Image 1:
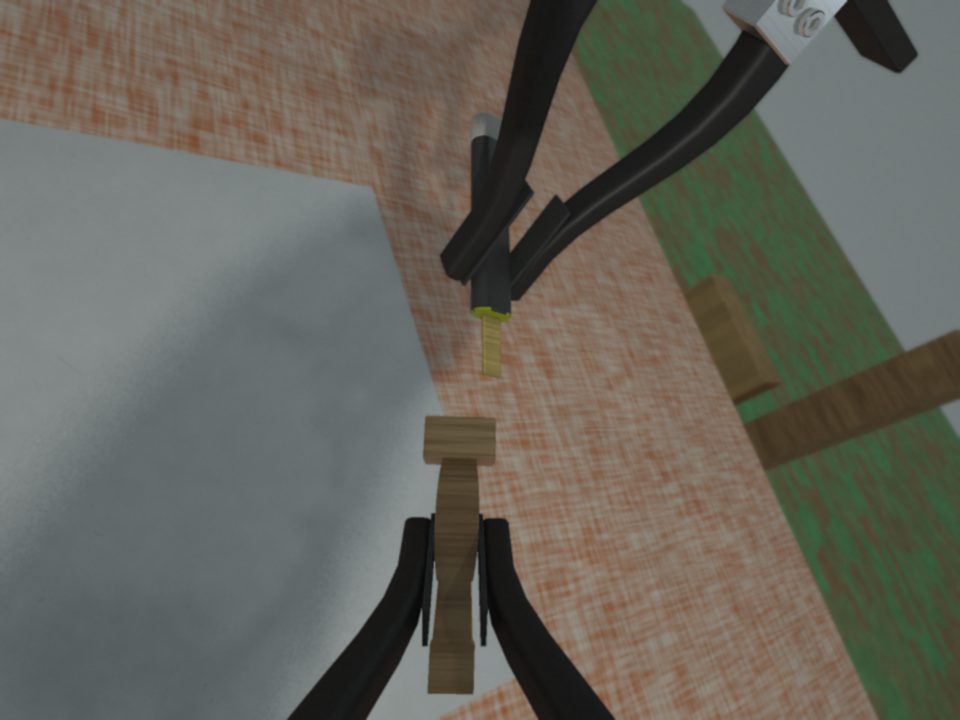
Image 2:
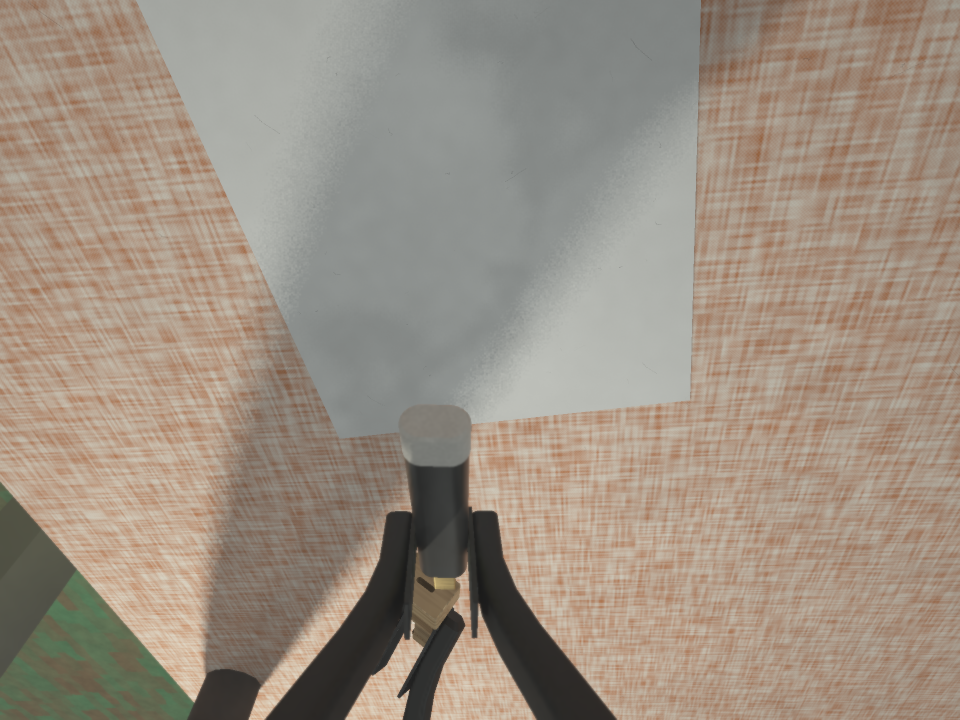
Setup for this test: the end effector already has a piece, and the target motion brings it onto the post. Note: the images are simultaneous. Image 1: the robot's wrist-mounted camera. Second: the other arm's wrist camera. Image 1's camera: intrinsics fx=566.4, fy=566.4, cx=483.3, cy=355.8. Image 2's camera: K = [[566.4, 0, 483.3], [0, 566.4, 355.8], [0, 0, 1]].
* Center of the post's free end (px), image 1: [491, 376]
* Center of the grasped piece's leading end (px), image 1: [460, 421]
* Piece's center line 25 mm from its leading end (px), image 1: [457, 520]
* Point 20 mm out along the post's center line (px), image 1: [492, 450]
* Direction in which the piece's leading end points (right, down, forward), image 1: [0.02, -0.94, 0.33]
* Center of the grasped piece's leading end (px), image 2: [425, 584]
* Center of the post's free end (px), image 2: [445, 587]
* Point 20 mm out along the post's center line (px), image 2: [446, 609]
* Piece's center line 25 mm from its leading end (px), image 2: [426, 609]
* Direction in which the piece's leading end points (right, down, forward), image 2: [0.06, -0.65, -0.76]
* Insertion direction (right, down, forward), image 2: [0.03, -0.66, -0.75]
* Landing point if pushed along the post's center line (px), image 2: [423, 569]
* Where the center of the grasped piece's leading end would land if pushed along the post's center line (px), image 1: [461, 376]

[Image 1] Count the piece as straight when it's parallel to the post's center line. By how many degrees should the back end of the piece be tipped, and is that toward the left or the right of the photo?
2°, toward the right.

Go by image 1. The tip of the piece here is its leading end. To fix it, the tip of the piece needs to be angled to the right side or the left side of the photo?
It needs to be angled to the left side.

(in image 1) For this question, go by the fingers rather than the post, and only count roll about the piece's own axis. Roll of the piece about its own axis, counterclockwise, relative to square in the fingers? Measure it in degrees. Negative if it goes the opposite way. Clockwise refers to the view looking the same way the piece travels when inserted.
0

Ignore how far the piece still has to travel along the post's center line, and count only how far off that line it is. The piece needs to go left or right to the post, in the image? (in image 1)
Right

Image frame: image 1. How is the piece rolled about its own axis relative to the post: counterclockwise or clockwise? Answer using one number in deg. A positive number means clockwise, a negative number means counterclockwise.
-34

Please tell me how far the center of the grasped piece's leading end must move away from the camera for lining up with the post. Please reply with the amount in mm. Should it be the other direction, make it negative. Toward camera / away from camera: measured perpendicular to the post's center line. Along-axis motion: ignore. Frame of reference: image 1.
-0.2
